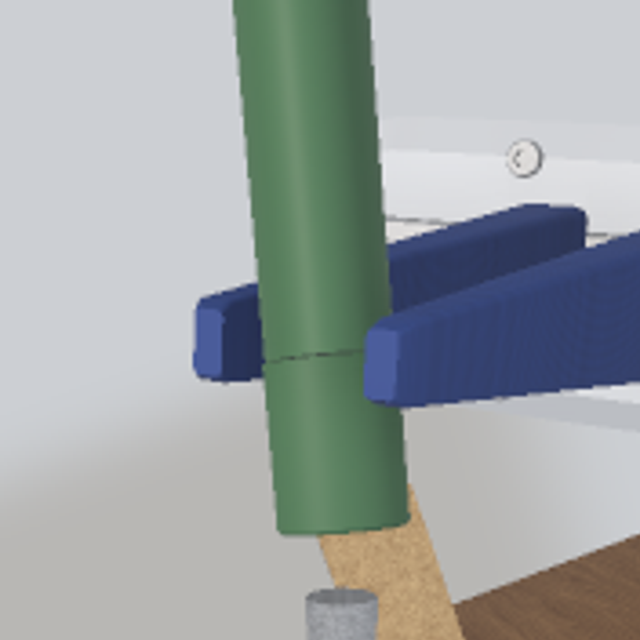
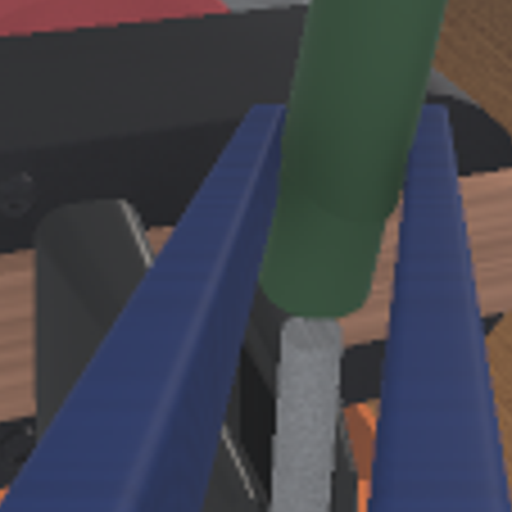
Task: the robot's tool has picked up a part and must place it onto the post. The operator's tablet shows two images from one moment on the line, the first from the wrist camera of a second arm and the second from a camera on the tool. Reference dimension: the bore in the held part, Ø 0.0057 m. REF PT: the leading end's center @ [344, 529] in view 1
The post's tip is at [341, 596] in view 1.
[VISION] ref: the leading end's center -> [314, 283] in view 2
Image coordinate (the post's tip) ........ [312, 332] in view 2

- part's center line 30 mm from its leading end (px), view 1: [308, 97]
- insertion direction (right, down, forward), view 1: [0.00, 0.96, 0.27]
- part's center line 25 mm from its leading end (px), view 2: [369, 33]
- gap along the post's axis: 0.50 cm
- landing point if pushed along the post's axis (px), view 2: [310, 332]
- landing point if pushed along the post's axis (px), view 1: [344, 596]
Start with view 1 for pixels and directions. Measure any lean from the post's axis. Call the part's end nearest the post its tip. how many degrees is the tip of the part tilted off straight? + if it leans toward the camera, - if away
+6.7°
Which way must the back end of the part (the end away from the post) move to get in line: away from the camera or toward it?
Toward it
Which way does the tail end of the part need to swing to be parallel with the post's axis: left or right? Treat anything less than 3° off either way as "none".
right
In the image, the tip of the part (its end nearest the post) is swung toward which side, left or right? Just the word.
right
